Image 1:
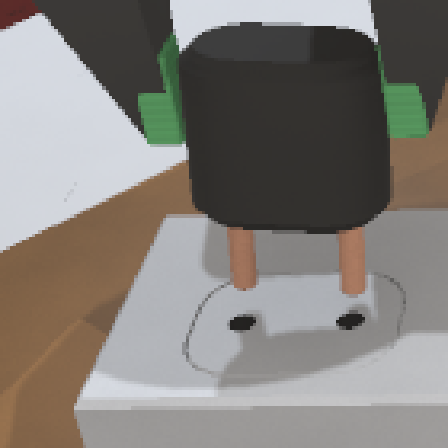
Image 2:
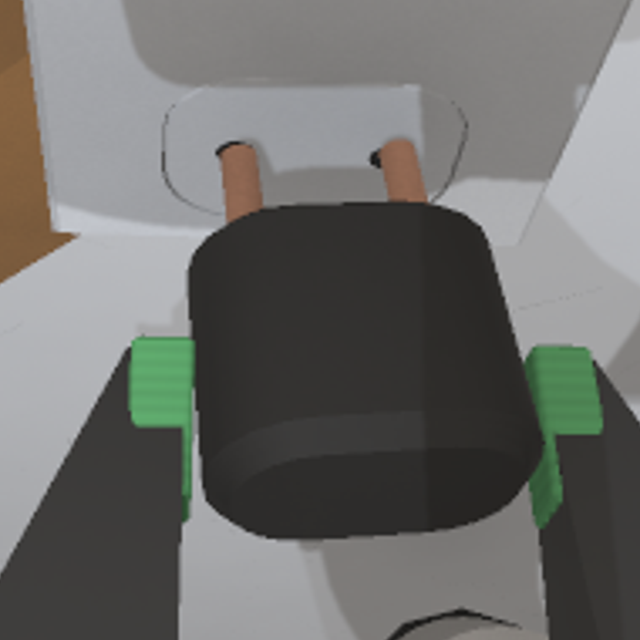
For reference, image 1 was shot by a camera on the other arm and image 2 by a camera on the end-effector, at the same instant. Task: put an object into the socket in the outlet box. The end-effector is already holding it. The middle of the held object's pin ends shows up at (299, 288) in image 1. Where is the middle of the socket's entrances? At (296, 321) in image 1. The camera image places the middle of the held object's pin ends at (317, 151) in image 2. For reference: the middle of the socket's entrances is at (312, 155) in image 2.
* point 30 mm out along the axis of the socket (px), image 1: (264, 172)
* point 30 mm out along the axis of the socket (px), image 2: (320, 378)
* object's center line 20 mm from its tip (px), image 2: (341, 287)
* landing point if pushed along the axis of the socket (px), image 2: (317, 130)
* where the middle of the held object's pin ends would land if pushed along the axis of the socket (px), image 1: (302, 303)
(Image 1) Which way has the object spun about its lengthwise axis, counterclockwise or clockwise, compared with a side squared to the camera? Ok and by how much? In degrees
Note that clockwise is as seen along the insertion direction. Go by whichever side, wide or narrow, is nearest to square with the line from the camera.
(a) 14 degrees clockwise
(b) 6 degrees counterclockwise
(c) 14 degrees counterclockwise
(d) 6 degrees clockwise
a
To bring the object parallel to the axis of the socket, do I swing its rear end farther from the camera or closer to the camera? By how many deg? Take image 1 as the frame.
5 degrees closer
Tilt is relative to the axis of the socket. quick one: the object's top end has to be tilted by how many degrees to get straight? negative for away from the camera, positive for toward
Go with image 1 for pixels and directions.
+5°
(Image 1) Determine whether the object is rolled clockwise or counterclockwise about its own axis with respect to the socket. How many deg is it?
0 degrees
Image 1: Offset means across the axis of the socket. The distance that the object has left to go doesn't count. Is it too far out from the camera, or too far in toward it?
Too far out from the camera, 5.0 mm.
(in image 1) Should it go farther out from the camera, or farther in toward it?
Farther in toward the camera, 5.0 mm.
